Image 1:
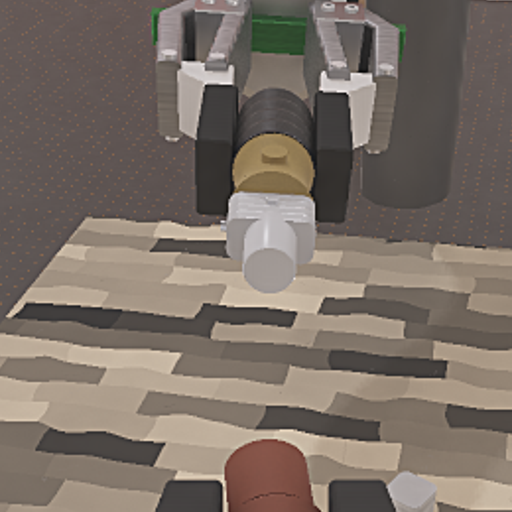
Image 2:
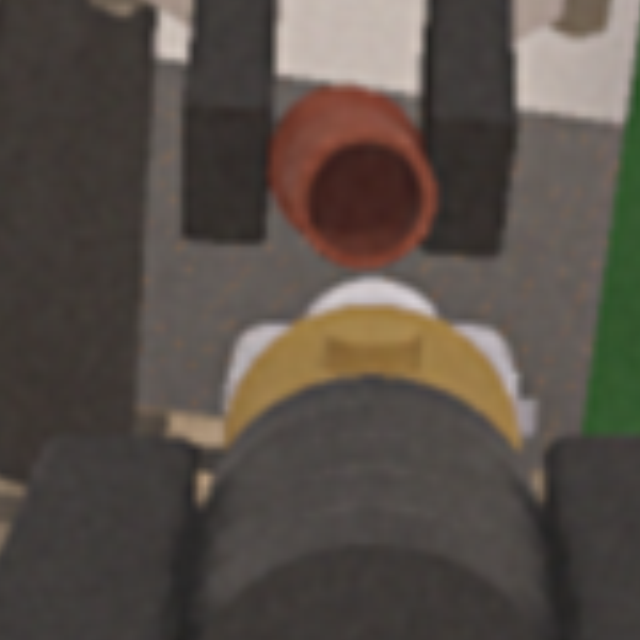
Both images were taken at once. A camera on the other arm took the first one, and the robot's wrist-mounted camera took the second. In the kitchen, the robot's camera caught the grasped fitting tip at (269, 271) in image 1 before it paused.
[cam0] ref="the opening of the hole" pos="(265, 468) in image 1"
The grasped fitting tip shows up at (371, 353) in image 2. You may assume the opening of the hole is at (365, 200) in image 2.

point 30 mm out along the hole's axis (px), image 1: (252, 369)
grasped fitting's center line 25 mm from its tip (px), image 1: (271, 217)
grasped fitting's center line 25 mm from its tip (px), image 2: (371, 439)
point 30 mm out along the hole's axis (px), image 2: (399, 262)
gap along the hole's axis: 66.4 mm
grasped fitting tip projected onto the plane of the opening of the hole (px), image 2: (302, 194)
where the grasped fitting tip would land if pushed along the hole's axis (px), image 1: (302, 463)
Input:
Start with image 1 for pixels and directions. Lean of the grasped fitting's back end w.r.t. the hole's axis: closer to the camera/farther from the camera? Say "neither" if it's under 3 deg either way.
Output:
neither
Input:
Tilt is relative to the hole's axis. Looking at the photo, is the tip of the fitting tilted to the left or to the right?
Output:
To the left.
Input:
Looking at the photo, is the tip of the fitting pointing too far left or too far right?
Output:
It's pointing too far left.
